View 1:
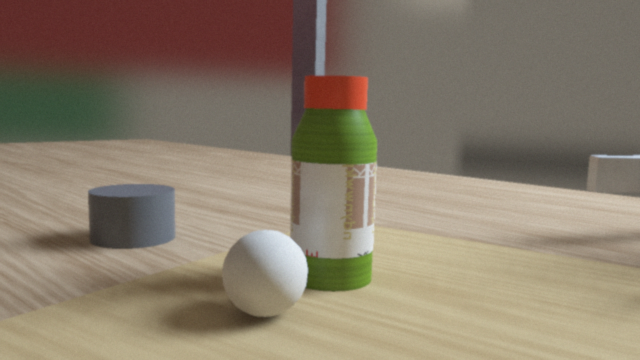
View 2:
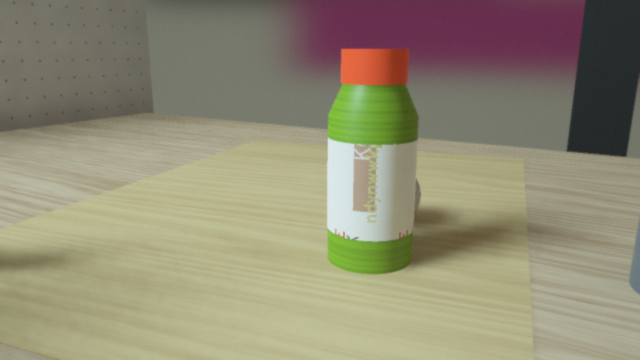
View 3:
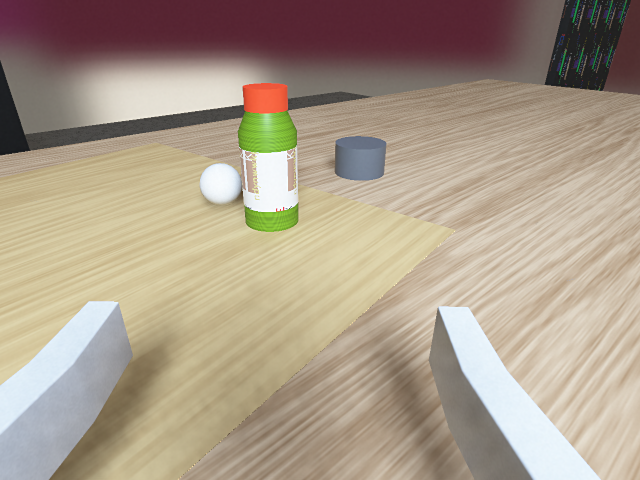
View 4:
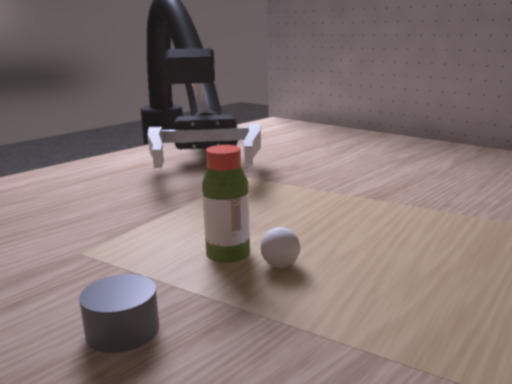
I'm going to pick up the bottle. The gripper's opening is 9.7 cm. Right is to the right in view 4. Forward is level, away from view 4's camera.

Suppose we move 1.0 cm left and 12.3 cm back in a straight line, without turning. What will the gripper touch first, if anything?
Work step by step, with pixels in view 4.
Path of the gripper's tip: (203, 157) to (179, 191)
Height above the table: 4.2 cm to 4.2 cm
Nothing is in the way.
Answer: Nothing
